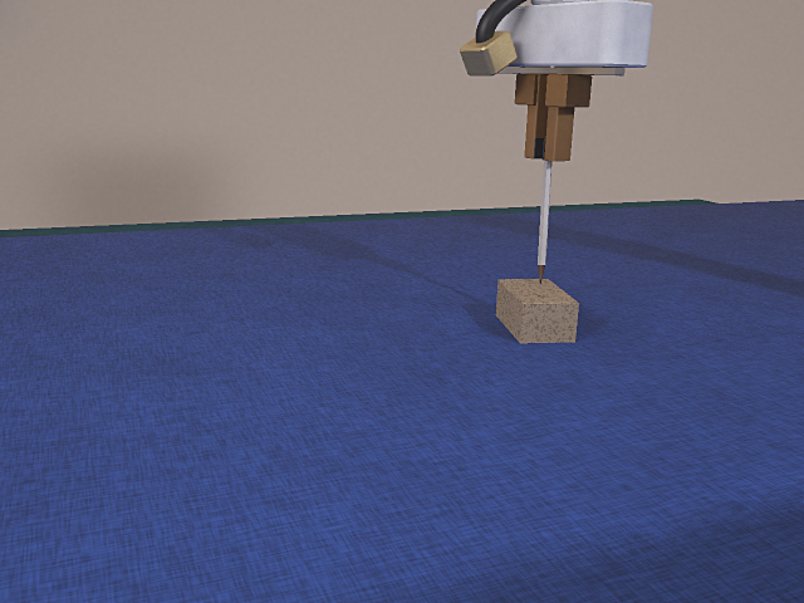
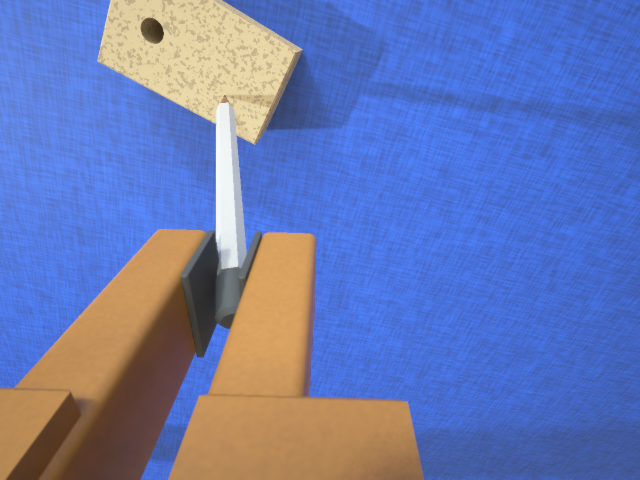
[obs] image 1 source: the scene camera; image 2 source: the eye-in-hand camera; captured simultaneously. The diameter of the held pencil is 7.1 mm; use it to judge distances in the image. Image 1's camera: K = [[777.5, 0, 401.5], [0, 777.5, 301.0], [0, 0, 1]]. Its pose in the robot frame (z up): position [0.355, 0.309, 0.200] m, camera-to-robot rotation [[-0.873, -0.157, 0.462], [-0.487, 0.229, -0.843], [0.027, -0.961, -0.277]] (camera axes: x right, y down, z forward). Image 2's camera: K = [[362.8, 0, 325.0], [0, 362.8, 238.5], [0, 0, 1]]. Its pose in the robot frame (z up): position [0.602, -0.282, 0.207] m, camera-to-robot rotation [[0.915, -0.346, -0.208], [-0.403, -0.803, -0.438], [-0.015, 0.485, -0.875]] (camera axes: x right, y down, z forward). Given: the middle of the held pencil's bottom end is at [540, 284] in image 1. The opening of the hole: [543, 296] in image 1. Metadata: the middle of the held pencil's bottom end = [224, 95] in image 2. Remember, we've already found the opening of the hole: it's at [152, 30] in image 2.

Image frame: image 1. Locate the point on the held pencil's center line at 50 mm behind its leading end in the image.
[544, 223]
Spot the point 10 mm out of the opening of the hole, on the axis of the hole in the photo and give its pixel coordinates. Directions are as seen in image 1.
[544, 283]
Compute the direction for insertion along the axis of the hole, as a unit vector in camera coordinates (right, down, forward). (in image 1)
[-0.03, 0.96, 0.28]
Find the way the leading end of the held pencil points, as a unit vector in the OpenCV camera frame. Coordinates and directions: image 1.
[-0.07, 1.00, -0.05]
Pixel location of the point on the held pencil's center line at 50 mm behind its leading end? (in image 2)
[227, 152]
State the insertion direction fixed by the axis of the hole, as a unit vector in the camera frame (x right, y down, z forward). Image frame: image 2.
[0.02, -0.48, 0.87]
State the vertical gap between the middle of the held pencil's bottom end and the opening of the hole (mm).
0 mm
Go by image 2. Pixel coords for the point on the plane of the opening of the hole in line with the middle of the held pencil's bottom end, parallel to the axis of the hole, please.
[224, 95]
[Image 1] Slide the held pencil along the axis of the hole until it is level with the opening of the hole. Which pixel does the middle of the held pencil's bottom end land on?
[540, 284]
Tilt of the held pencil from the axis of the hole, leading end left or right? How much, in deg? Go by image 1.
Right, 1 degree
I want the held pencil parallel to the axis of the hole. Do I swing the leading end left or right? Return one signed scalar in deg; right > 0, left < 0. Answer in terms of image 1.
-1
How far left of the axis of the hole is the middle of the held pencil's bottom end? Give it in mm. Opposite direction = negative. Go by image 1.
3
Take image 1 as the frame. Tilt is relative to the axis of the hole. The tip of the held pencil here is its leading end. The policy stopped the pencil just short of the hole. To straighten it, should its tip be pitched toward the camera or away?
Its tip should be pitched away from the camera.
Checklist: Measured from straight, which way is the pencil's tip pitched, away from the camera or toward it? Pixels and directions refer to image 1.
The tip is pitched 19° toward the camera.
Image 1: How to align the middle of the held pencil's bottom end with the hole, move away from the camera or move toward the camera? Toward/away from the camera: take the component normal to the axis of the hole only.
Toward
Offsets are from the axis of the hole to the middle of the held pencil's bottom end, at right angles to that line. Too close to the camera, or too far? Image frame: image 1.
Too far.
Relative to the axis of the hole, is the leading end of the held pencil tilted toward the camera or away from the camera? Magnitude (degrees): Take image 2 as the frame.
Away, 11 degrees
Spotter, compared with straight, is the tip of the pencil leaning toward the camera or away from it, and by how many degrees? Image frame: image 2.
Away from the camera, 11°
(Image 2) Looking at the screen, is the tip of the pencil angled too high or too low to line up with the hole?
Too high
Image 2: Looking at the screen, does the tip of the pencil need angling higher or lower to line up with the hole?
Lower
